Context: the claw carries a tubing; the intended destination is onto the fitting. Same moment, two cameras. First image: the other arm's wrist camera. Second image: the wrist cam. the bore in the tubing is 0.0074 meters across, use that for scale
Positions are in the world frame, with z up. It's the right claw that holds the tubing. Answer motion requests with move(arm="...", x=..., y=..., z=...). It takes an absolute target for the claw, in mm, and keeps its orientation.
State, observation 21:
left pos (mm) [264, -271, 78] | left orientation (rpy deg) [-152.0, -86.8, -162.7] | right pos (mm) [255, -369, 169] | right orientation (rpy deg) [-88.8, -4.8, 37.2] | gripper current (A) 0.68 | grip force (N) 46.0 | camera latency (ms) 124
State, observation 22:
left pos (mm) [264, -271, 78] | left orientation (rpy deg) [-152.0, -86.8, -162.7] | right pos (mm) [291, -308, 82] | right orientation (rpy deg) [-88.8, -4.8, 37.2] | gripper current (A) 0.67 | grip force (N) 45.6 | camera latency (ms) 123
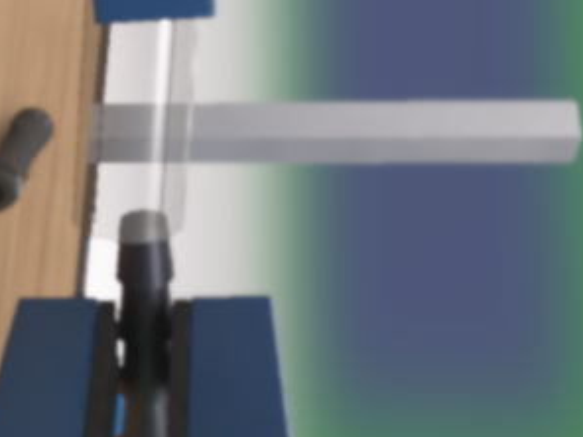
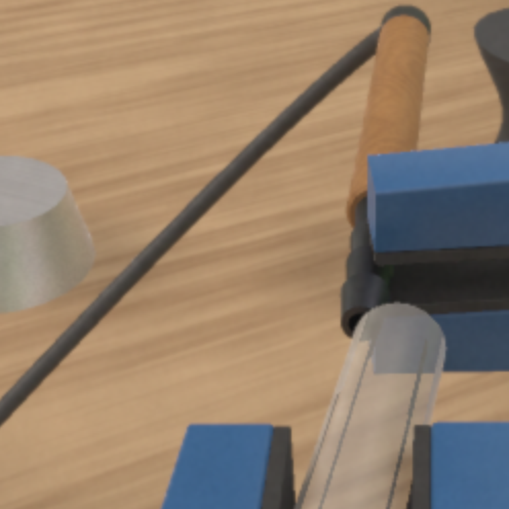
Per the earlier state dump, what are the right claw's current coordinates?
[291, -308, 82]
